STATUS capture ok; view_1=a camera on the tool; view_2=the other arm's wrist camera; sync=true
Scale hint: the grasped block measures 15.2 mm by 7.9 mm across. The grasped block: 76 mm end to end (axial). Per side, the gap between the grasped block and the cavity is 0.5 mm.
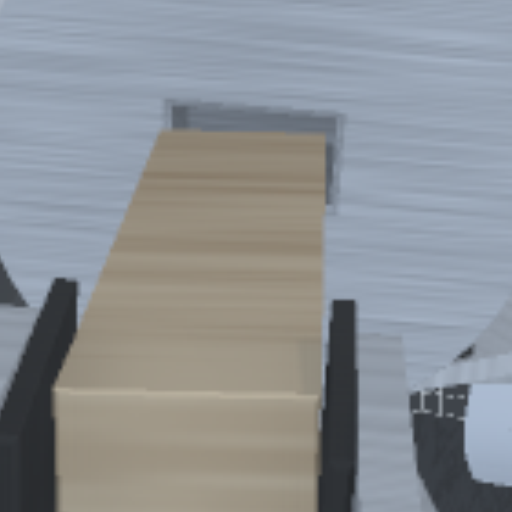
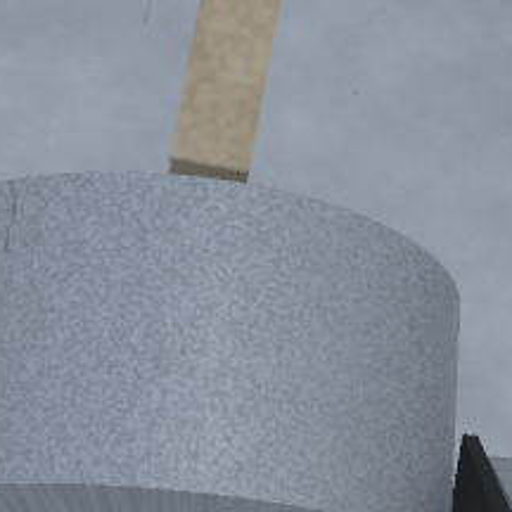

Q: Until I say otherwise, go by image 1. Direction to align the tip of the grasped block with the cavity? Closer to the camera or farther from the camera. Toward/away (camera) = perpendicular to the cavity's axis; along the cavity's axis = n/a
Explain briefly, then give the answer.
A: Image 1: tip at [242, 173], cavity at [251, 158]
Image 2: tip at [204, 197], cavity at [171, 310]
Let g be the gap along the axis, d the offset away from image 1's camera, and s the offset to the right in image 1
s ≈ -0.5 mm
In image 1 it looks 1.6 mm out along the axis: 0.31 g + 0.95 d = 1.6
In image 2 it looks 11.7 mm out along the axis: 0.94 g - 0.07 d + 0.35 s = 11.7
Solving: g = 12.5 mm, d = -2.4 mm
=> Farther
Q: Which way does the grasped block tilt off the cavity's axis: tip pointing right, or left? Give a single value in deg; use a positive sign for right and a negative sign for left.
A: 0
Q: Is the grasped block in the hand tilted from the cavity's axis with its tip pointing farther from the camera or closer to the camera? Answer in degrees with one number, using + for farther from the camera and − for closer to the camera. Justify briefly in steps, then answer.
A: If it were straight, the grasped block would be seen about 19° from end-on
It's seen about 12° from end-on
Its rear end leans 19 - 12 = 7° closer to the camera, so its tip points farther from the camera
=> 7
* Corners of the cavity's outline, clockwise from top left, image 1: [171, 107], [337, 120], [329, 207], [168, 194]
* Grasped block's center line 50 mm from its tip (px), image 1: [212, 329]
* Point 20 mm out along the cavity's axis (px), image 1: [236, 227]
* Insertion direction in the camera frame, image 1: [0.06, -0.51, 0.86]
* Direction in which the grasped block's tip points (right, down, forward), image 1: [0.03, -0.41, 0.91]
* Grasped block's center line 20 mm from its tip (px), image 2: [238, 19]
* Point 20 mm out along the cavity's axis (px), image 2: [185, 128]
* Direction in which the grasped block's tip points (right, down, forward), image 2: [-0.18, 0.98, -0.13]
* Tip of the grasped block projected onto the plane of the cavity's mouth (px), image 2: [195, 312]
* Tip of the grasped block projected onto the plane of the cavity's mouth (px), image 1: [251, 133]
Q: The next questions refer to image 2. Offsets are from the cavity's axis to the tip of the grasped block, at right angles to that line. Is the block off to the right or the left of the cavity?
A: It's off to the right.
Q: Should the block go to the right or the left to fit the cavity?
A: It should go to the left.
